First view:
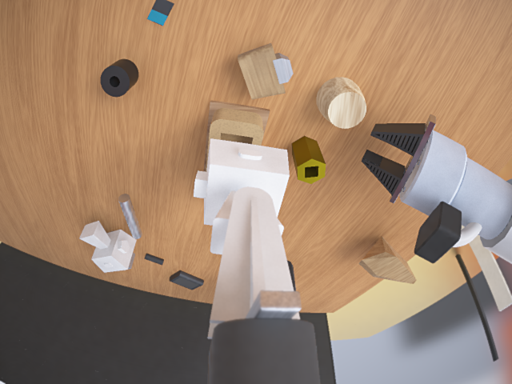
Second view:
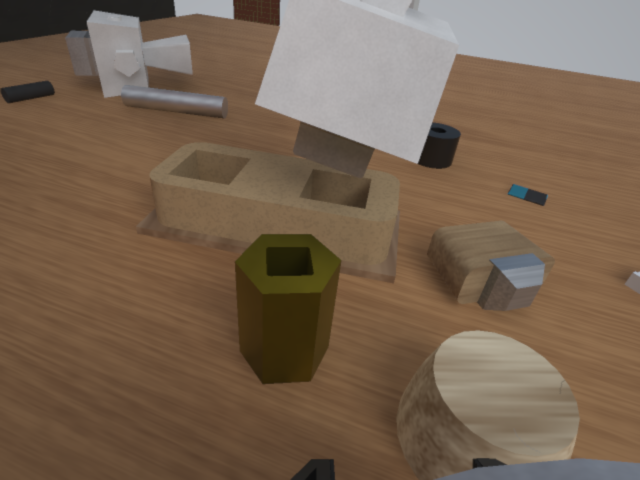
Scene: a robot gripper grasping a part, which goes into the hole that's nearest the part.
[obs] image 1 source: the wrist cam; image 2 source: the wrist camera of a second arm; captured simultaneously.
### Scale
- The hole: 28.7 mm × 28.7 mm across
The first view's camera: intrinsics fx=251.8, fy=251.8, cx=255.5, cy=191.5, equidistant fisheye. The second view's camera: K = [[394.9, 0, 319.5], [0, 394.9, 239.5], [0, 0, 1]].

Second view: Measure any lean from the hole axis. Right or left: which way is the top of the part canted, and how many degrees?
Right, 12 degrees
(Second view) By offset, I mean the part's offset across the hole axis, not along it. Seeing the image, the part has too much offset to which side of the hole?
The left
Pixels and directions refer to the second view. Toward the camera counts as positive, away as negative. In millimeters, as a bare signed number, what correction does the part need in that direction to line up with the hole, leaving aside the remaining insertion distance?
-7.9
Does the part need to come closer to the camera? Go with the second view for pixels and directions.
No.
